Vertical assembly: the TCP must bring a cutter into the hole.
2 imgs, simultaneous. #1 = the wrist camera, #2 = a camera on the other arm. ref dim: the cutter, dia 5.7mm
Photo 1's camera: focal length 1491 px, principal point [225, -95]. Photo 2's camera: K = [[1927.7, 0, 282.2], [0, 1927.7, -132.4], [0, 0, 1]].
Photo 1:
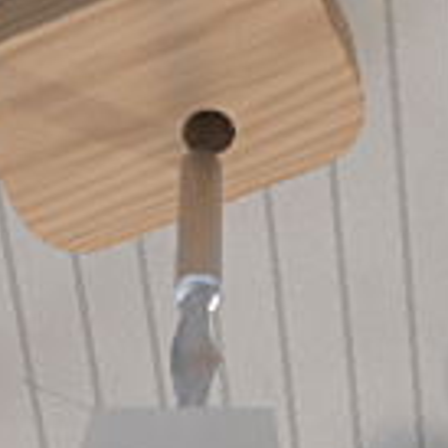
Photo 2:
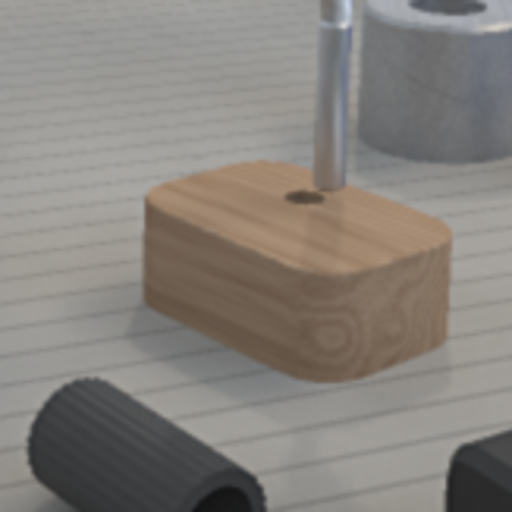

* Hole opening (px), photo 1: [208, 132]
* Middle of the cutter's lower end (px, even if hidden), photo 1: [201, 165]
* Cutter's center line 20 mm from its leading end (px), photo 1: [199, 250]
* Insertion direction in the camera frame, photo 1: [0.00, -0.35, 0.94]
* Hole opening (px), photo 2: [304, 197]
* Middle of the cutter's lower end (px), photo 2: [328, 187]
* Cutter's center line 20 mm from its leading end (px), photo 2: [333, 75]
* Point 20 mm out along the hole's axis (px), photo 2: [308, 85]
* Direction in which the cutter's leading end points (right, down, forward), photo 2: [-0.03, 0.98, 0.18]
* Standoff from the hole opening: 1.8 mm
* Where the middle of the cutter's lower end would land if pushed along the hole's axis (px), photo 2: [328, 197]
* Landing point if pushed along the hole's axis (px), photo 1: [201, 159]
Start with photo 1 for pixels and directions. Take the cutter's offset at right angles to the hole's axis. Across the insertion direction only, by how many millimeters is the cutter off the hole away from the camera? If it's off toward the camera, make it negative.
+4.0 mm
